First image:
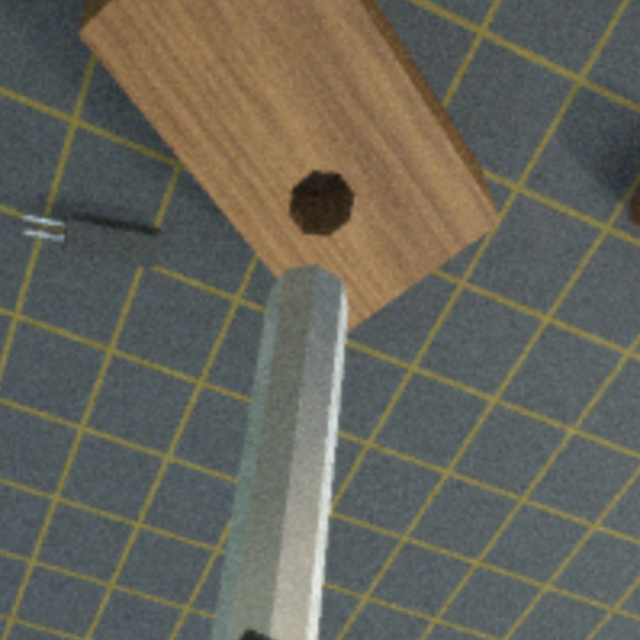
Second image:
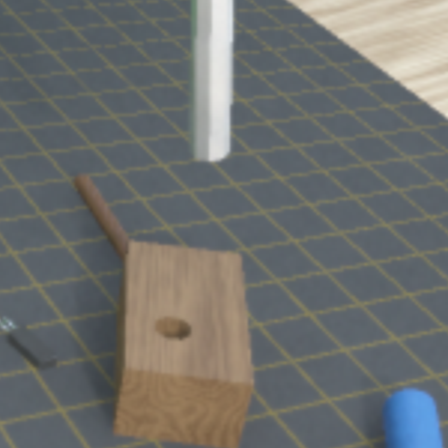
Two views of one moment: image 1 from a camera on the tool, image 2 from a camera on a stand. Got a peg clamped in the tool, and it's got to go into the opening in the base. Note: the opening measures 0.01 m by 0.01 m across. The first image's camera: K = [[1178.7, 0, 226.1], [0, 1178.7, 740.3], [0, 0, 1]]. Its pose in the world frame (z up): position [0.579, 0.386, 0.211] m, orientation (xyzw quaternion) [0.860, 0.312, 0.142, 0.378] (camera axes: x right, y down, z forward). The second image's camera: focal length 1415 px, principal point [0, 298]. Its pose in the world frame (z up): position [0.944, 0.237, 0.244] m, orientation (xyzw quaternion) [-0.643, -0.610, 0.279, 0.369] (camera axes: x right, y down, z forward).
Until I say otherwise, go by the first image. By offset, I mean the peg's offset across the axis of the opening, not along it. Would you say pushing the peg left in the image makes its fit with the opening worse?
Yes
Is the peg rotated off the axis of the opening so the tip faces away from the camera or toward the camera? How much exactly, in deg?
Toward, 4.4°
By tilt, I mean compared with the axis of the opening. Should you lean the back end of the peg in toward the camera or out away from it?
toward
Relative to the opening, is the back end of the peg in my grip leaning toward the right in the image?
No
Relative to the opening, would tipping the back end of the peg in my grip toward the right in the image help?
Yes
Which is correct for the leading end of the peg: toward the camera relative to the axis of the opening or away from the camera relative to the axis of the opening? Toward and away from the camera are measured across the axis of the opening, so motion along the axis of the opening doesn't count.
Toward
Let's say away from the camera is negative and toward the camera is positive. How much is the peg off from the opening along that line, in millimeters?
+10 mm
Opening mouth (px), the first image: [321, 204]
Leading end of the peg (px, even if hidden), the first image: [308, 298]
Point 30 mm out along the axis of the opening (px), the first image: [334, 295]
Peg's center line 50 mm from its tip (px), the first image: [271, 587]
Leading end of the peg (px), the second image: [209, 153]
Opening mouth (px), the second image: [173, 328]
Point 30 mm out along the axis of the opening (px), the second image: [191, 234]
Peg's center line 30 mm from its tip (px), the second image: [211, 45]
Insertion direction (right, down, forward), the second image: [-0.09, 0.82, 0.57]
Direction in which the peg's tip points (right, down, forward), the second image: [0.07, 0.82, 0.56]
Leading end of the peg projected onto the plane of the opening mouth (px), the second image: [178, 307]
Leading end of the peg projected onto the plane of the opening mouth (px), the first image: [291, 143]
